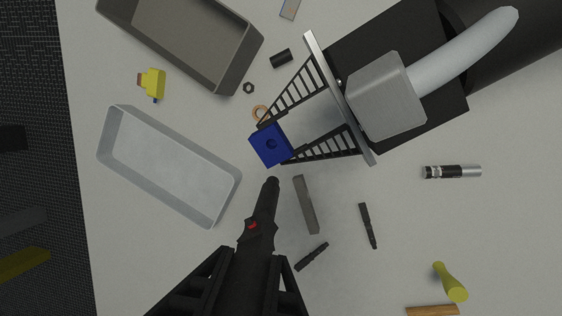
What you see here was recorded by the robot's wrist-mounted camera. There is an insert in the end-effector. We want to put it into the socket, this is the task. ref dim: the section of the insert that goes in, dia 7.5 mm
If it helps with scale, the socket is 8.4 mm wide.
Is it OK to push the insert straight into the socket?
No. Shift the insert 8.2 mm left and 3.4 mm toward the camera. Then slide it straight in.
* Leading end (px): (272, 181)
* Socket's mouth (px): (271, 144)
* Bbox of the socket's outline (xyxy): [265, 138, 277, 149]
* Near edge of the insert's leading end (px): (274, 175)
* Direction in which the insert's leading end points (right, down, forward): [0.09, -0.38, 0.92]
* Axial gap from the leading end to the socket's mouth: 47.4 mm
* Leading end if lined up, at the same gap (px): (260, 171)
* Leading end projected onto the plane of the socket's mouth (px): (280, 151)
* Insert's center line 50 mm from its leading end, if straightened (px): (255, 248)
